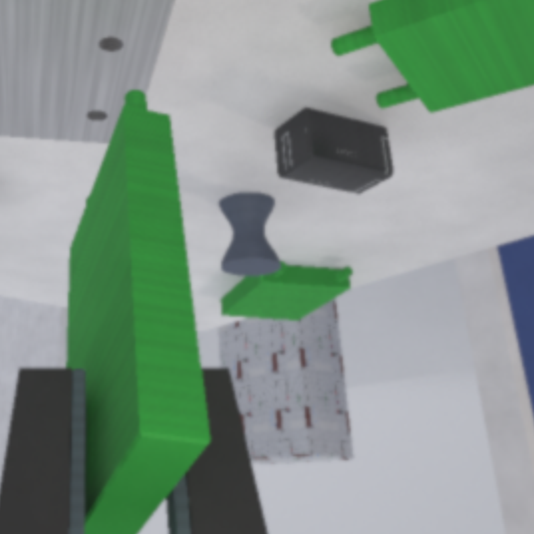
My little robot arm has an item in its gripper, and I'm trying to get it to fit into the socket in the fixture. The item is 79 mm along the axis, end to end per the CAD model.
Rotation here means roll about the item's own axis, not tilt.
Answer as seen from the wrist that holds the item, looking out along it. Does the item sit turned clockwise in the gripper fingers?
Yes
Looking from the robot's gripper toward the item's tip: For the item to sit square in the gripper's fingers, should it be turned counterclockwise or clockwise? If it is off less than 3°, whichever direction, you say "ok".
Counterclockwise
